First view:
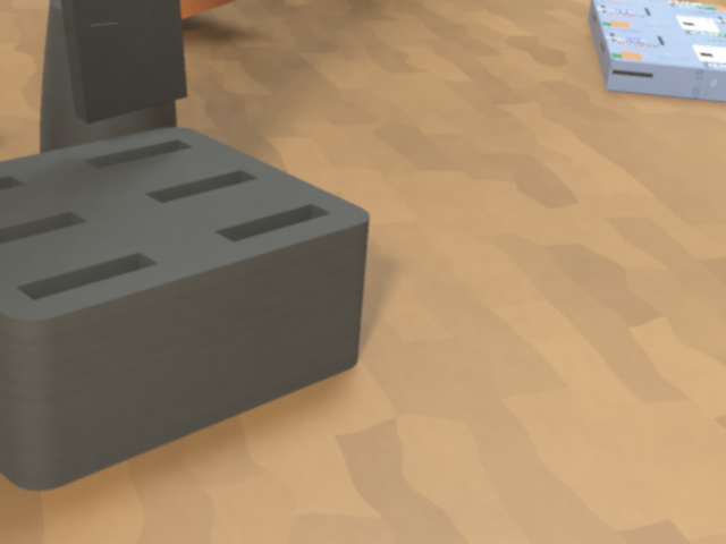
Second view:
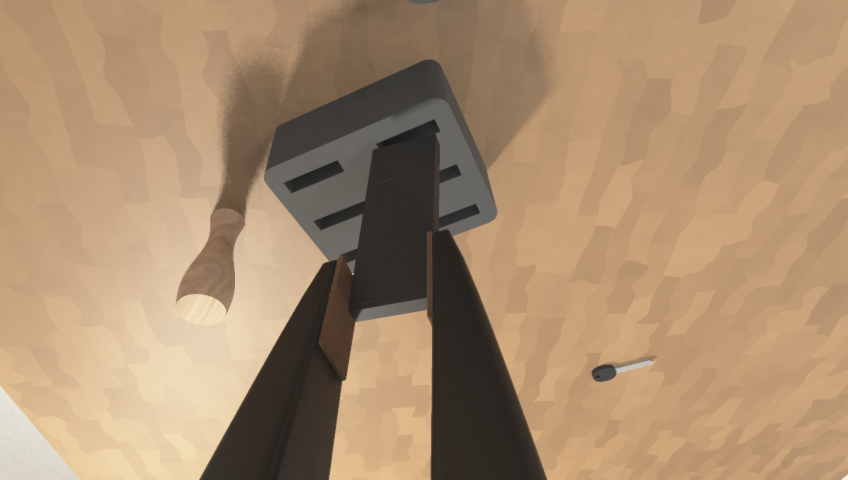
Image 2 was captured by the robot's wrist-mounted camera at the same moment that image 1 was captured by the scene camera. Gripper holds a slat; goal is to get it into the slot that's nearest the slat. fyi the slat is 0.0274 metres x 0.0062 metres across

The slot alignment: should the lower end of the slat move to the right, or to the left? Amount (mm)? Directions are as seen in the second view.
1.1 mm right
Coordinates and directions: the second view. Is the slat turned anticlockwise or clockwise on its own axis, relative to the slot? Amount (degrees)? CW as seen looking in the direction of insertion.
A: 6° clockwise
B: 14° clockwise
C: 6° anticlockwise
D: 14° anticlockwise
A
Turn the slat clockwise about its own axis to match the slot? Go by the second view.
no
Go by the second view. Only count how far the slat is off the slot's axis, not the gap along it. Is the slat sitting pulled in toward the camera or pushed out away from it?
Pulled in toward the camera, 2.5 mm.
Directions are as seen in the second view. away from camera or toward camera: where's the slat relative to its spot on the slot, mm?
toward camera, 2.5 mm
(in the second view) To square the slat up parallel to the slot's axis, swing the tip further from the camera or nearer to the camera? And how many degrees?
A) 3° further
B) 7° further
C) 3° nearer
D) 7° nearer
A
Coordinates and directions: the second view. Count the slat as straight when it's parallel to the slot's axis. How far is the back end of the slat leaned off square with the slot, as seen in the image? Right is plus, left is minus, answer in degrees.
-6°
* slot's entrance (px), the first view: (139, 153)
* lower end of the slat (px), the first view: (132, 106)
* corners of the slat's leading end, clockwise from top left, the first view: (75, 116), (175, 90), (187, 97), (87, 124)
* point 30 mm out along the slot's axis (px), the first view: (139, 33)
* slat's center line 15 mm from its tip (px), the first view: (126, 47)
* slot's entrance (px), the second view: (408, 137)
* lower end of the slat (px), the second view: (406, 147)
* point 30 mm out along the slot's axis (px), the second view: (411, 178)
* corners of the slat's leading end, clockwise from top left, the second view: (373, 149), (435, 133), (440, 145), (378, 160)
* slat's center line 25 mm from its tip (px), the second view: (402, 186)
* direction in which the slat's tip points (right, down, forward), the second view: [0.03, -0.71, 0.70]
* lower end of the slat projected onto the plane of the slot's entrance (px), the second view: (405, 132)
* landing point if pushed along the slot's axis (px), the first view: (132, 150)
